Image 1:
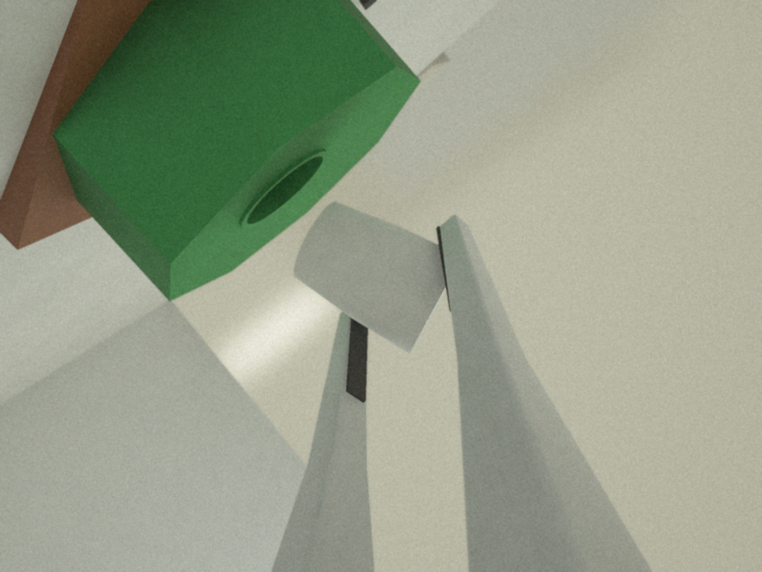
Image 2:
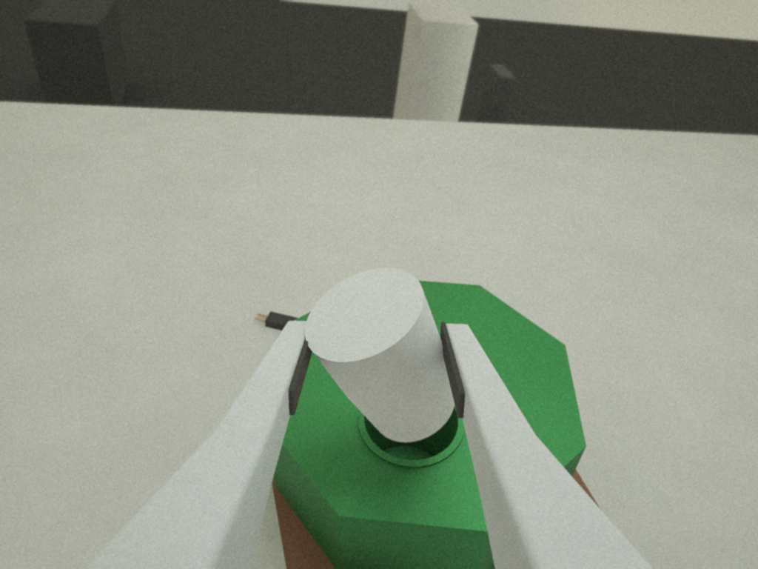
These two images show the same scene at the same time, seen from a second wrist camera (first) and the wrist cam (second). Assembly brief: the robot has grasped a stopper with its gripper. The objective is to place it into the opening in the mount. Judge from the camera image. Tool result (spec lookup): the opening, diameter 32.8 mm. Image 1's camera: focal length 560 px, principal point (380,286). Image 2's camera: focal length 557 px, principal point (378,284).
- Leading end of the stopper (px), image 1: (316,240)
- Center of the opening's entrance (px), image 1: (285,190)
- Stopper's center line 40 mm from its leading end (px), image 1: (428,300)
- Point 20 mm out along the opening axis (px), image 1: (326,236)
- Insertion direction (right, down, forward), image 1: [-0.67, -0.75, -0.04]
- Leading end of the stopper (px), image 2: (413,403)
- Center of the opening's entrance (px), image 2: (411,418)
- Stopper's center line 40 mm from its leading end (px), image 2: (366,318)
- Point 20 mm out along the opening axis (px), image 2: (414,381)
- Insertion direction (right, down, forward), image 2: [-0.01, 0.75, 0.66]
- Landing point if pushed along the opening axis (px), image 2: (410,439)
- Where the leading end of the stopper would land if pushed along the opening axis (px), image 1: (275,193)
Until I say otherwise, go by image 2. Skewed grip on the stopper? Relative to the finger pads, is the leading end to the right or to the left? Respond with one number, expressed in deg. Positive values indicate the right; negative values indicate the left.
21.5
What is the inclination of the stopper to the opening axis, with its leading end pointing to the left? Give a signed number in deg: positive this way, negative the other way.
-21.4
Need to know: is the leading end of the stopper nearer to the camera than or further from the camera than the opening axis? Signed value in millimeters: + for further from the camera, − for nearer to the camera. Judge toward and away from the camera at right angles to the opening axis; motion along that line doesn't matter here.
-9
